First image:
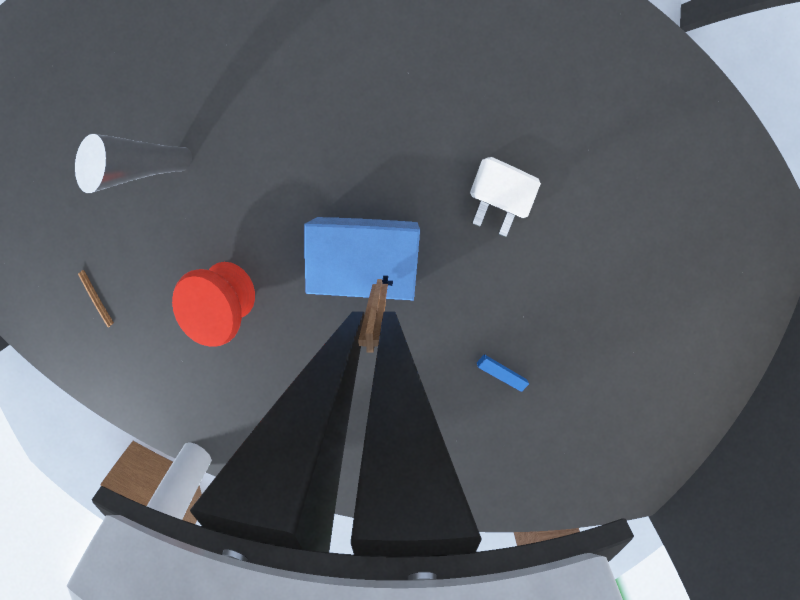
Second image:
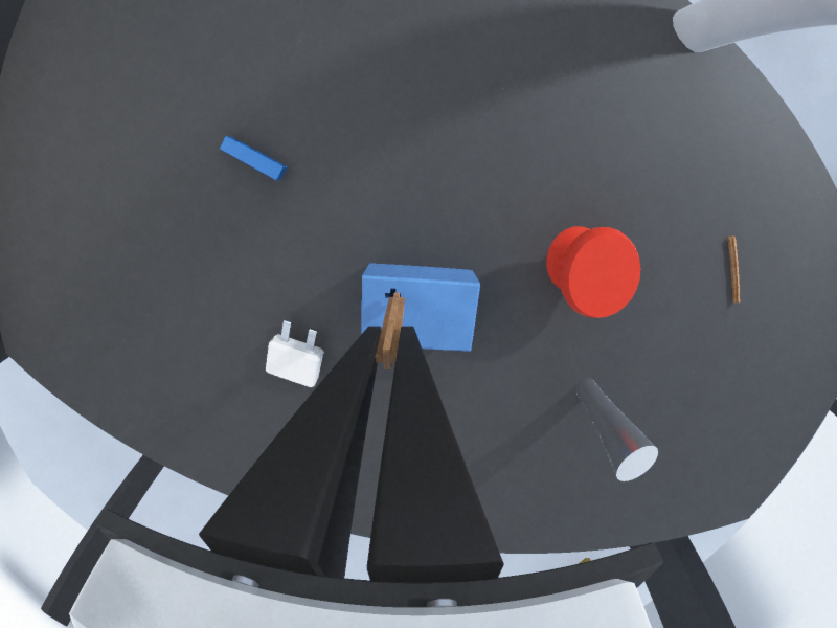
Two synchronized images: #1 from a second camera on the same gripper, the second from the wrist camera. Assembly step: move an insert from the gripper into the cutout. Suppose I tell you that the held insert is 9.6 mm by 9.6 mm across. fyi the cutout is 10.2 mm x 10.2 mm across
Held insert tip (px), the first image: (379, 286)
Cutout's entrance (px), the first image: (385, 282)
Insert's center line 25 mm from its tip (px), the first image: (377, 300)
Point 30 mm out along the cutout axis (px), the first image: (383, 299)
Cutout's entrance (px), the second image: (392, 296)
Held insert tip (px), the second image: (397, 299)
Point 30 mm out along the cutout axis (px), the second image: (388, 313)
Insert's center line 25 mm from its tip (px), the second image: (394, 314)
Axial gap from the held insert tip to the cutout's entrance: 7 mm
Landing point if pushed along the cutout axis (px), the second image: (397, 296)
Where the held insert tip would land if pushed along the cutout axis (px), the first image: (380, 282)
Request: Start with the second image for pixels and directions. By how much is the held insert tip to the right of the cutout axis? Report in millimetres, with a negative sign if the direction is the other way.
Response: 3
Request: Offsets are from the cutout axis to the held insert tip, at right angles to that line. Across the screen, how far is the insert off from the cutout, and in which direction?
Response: 3 mm to the right
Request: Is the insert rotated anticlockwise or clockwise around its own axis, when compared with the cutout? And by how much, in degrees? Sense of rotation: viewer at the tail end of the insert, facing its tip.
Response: 4 deg anticlockwise
